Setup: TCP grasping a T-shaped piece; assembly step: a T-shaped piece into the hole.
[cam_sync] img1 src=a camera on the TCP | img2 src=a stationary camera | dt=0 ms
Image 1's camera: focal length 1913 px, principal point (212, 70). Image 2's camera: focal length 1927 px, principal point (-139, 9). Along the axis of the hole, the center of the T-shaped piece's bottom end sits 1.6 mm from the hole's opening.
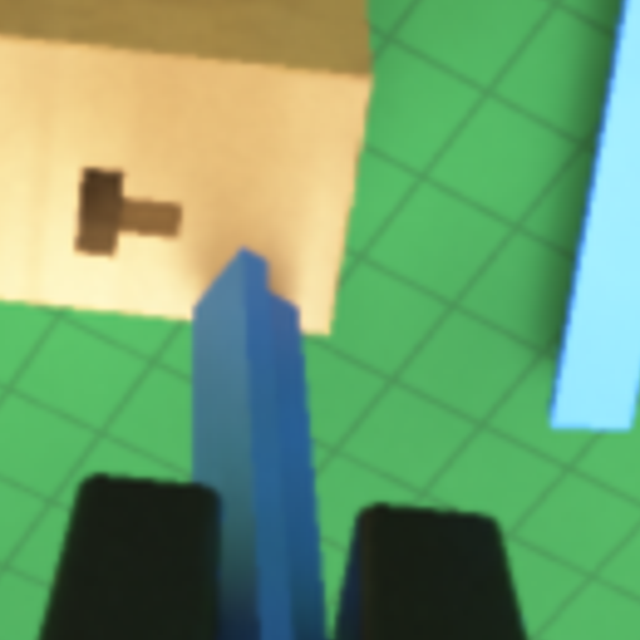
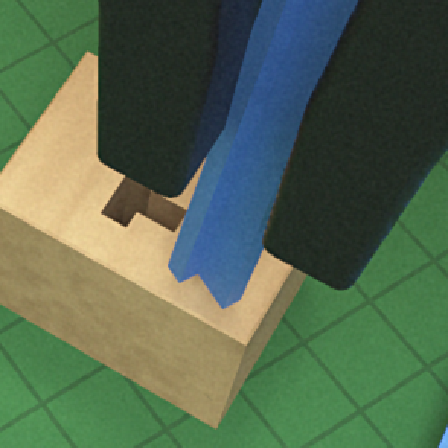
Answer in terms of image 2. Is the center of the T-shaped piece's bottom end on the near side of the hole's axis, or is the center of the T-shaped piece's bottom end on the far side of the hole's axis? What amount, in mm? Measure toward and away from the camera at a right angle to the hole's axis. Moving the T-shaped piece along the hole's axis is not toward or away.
7.7 mm to the near side
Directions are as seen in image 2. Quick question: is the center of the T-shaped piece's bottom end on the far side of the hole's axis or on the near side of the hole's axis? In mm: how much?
7.7 mm to the near side
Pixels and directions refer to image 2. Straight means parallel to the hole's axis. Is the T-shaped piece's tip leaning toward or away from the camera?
It's leaning away from the camera.
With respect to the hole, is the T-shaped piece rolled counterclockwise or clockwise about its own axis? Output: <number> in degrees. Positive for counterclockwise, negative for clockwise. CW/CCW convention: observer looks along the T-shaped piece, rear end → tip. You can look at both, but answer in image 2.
-27
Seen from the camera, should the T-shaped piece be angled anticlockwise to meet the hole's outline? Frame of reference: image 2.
Yes
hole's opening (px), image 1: (129, 216)
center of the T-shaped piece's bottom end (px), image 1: (254, 297)
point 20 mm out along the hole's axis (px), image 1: (109, 377)
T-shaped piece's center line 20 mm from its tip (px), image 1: (263, 475)
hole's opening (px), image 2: (149, 204)
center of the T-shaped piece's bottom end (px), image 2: (212, 278)
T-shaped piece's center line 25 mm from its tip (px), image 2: (256, 170)
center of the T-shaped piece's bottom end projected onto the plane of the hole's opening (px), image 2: (210, 285)
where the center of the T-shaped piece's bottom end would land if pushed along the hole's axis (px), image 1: (254, 285)
